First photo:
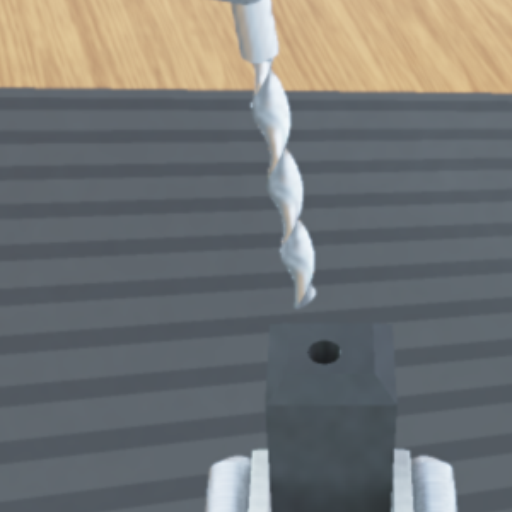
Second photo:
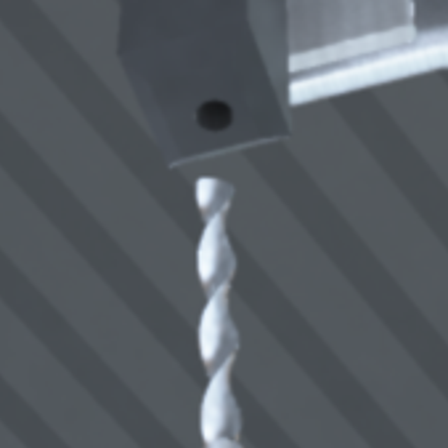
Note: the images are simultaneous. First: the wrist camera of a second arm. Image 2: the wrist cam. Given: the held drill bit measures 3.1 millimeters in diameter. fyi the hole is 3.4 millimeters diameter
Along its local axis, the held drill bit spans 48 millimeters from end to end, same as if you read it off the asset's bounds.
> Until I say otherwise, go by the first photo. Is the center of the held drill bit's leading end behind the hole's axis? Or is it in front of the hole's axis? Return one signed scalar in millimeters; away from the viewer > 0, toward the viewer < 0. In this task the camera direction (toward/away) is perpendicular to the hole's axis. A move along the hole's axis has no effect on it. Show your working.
The first photo: leading end at (304, 298), hole at (324, 352)
The second photo: leading end at (215, 184), hole at (214, 116)
Let g be the gap along the axis, d the offset away from the first photo's camera, and s the offset to the right in the first photo
s ≈ -1.9 mm
In the first photo it looks 5.2 mm out along the axis: 0.71 g + 0.7 d + 0.01 s = 5.2
In the second photo it looks 0.1 mm across the axis (right is positive): -0.94 d - 0.34 s = 0.1
Solving: g = 6.8 mm, d = 0.6 mm
So: 0.6

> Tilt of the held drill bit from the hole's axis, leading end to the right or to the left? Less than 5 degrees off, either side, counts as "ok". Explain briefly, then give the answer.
Leading end at (304, 298)
30 mm back along its center line: (252, 15)
If it were straight, that would be at (298, 14)
The difference has a component of 46.2 px to the left
At about 12.69 px/mm, that's 46.2 / 12.69 = 3.6 mm
Its rear end leans asin(3.6 / 30) = 7° that way, so its leading end points to the right
So: Right

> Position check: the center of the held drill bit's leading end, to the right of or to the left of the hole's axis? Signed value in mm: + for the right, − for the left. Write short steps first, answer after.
Leading end at (304, 298), hole at (324, 352)
Gap along the axis ≈ 6.7 mm
Pushed straight in, it lands at (305, 348)
Its miss has a component of 18.6 px to the left
Scale that way ≈ 9.97 px/mm
Offset = 18.6 / 9.97 = 1.9 mm
So: -1.9

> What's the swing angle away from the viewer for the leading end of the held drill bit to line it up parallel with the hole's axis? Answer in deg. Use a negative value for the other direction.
1
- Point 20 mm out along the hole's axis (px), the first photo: (323, 190)
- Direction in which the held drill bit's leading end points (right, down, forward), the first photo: [0.12, 0.73, 0.67]
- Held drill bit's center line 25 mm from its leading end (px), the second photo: (222, 432)
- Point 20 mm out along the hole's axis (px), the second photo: (213, 278)
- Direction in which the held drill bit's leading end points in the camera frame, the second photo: [-0.03, -0.79, 0.62]
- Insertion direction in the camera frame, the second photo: [0.00, -0.71, 0.71]
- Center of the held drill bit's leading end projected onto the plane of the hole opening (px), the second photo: (215, 133)
